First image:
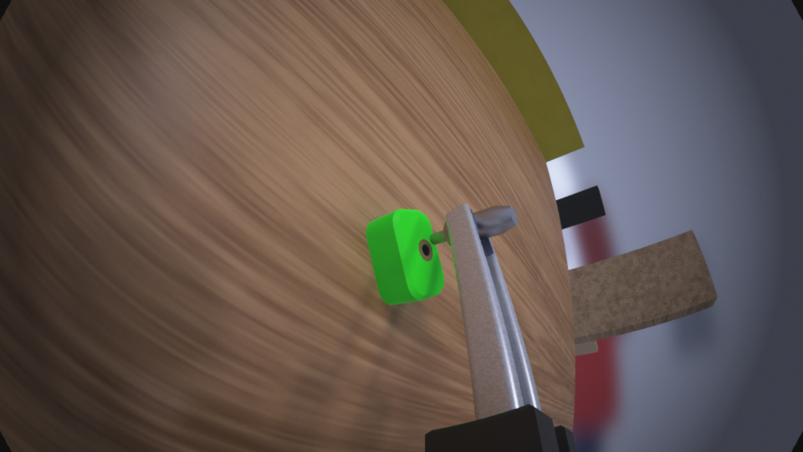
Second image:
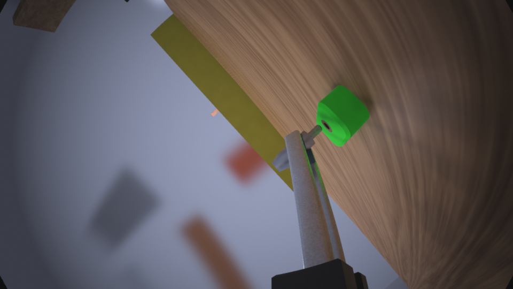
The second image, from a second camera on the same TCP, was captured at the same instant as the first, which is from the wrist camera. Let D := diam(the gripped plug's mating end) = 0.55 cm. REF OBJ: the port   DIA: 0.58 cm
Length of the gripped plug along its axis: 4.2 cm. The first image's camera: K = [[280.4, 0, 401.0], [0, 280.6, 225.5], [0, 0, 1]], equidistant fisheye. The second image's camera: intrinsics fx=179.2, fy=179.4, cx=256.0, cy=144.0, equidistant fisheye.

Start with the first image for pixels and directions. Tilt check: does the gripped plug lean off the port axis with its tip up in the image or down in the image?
Up
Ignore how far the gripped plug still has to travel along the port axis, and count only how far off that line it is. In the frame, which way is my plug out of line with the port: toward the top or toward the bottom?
top
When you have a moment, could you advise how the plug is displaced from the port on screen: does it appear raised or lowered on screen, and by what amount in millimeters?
Raised, 4 mm
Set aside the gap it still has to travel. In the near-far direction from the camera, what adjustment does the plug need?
Move it nearer the camera.
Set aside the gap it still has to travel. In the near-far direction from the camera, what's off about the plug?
It's too far from the camera.
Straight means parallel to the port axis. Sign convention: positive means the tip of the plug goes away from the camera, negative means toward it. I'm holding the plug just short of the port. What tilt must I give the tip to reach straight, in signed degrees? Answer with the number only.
-1.9
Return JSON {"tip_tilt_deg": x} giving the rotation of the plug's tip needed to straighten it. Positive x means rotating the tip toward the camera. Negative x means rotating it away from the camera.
{"tip_tilt_deg": 1.9}
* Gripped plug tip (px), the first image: (432, 239)
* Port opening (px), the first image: (425, 250)
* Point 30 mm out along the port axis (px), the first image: (482, 232)
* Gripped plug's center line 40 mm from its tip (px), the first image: (509, 216)
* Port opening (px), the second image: (326, 126)
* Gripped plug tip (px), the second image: (320, 126)
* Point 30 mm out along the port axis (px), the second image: (293, 155)
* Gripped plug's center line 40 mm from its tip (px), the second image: (277, 165)
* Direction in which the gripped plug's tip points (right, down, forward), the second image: [0.75, -0.66, -0.03]
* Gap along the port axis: 3 mm
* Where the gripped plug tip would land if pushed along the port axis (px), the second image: (322, 124)
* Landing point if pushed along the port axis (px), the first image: (427, 241)
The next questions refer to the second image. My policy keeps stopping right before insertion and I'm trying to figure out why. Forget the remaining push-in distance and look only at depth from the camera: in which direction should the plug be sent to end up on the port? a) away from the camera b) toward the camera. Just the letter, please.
b
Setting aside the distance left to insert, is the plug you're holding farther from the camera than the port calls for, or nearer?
Farther
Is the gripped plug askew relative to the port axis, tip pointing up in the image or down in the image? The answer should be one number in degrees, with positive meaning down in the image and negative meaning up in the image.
-1.4
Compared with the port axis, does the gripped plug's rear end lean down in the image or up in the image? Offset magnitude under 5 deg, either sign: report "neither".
neither
